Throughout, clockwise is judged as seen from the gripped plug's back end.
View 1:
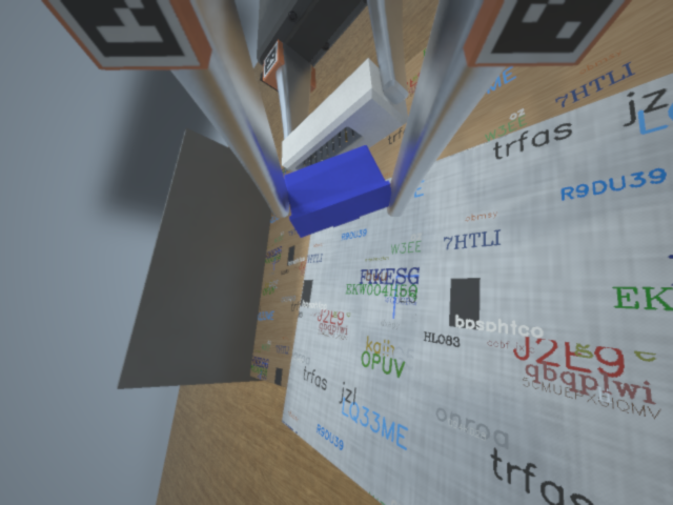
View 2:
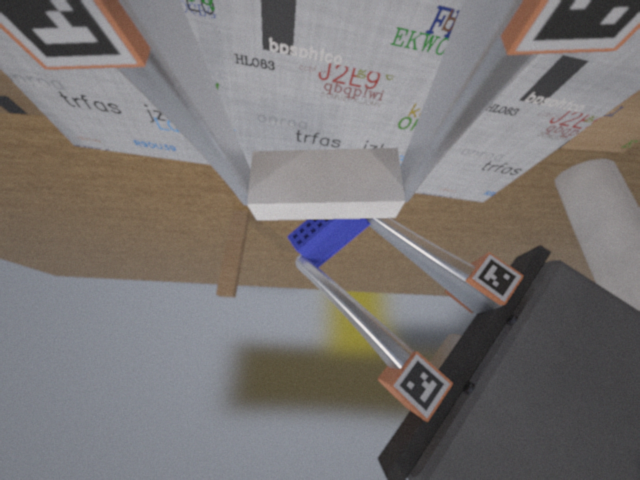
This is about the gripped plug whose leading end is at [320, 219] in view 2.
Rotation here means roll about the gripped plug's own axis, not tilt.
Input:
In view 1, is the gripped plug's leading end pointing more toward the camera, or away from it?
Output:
Away
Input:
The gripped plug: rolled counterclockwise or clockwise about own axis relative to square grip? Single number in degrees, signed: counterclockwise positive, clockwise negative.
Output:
14
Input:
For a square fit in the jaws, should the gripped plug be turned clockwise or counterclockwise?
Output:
Clockwise
